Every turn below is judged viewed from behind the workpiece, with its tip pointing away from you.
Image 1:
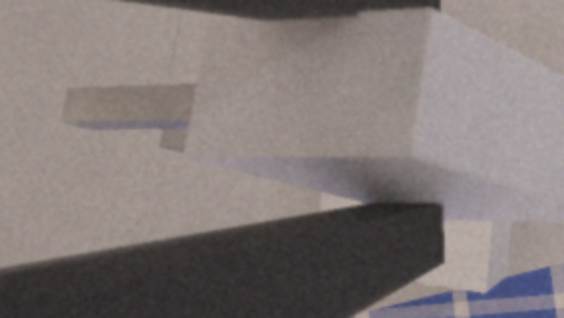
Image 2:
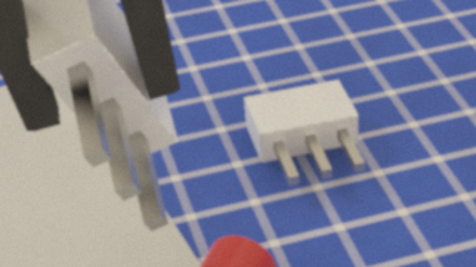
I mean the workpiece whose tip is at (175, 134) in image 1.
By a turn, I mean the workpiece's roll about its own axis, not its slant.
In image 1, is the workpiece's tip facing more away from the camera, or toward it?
away
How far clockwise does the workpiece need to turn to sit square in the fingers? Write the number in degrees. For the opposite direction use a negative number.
-14
